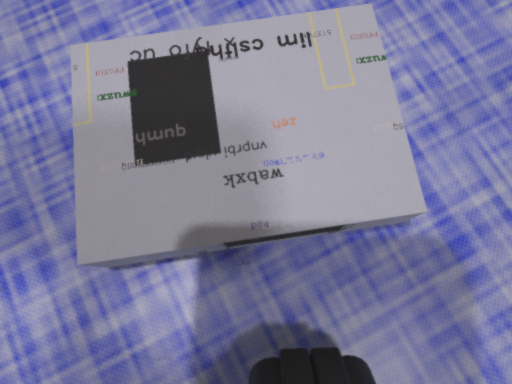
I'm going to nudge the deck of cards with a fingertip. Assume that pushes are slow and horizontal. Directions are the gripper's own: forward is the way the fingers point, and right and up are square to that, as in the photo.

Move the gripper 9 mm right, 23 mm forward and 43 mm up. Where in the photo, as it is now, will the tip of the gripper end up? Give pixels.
(329, 175)

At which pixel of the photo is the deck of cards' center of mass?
(238, 135)

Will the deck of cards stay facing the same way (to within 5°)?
No
